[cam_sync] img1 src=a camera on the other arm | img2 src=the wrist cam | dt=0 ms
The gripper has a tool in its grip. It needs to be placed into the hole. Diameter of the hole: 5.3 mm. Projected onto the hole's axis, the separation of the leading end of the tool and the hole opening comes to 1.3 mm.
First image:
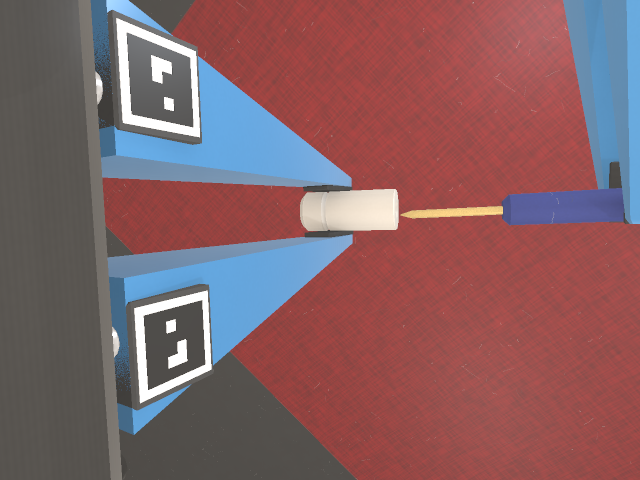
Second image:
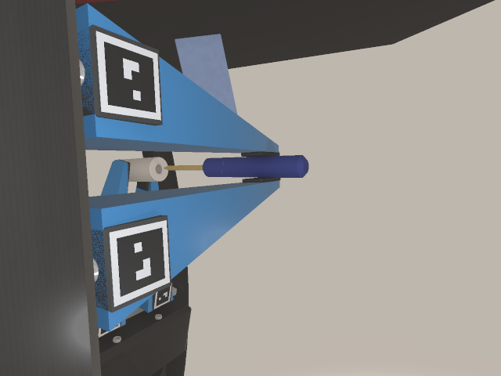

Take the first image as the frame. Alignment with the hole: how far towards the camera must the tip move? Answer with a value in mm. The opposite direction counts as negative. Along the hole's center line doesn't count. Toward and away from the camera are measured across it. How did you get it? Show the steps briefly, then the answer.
The first image: tip at (400, 214), hole at (396, 209)
The second image: tip at (163, 168), hole at (159, 169)
Let g be the gap along the axis, d the offset away from the first image's camera, and s the offset downward in the first image
s ≈ 2.1 mm
In the first image it looks 1.3 mm out along the axis: 0.99 g + 0.11 d = 1.3
In the second image it looks -0.6 mm across the axis (down is positive): -1.0 d + 0.01 s = -0.6
Solving: g = 1.2 mm, d = 0.6 mm
Answer: +0.6
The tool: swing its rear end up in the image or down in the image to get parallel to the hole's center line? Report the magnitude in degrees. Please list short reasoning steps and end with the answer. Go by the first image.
Tip at (400, 214)
50 mm back along its center line: (555, 207)
If it were straight, that would be at (554, 211)
The difference has a component of 3.4 px up in the image
At about 3.05 px/mm, that's 3.4 / 3.05 = 1.1 mm
Its rear end leans asin(1.1 / 50) = 1° that way, so its tip points down in the image
Answer: down, 1°
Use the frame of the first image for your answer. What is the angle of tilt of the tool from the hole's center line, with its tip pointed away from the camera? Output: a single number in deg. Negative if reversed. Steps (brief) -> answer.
If it were straight, the tool would be seen about 84° from end-on
It's seen about 83° from end-on
Its rear end leans 84 - 83 = 1° closer to the camera, so its tip points farther from the camera
Answer: +1
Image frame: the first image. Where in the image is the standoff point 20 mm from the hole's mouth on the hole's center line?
(454, 207)
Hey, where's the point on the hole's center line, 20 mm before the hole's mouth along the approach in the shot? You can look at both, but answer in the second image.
(183, 168)
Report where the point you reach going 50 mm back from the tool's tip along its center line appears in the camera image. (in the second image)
(229, 167)
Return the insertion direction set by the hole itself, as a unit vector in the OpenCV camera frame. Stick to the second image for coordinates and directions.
[-0.85, 0.00, 0.53]
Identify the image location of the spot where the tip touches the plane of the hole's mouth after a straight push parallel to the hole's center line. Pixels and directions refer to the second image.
(162, 168)
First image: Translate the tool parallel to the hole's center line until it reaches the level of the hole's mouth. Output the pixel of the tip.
(396, 215)
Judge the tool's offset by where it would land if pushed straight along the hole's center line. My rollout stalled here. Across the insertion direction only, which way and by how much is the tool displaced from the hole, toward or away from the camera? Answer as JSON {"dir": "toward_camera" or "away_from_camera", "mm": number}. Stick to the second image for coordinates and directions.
{"dir": "away_from_camera", "mm": 2.1}
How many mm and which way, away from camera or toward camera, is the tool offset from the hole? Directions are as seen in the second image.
2.1 mm away from the camera.
